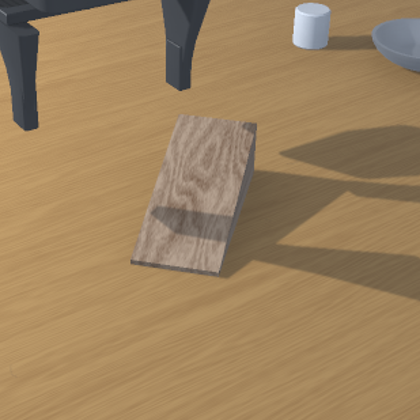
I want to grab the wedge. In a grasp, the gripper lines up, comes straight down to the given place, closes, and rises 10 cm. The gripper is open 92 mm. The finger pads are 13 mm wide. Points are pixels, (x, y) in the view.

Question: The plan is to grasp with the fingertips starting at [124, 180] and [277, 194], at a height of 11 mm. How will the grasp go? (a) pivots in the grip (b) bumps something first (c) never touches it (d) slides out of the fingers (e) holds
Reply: e
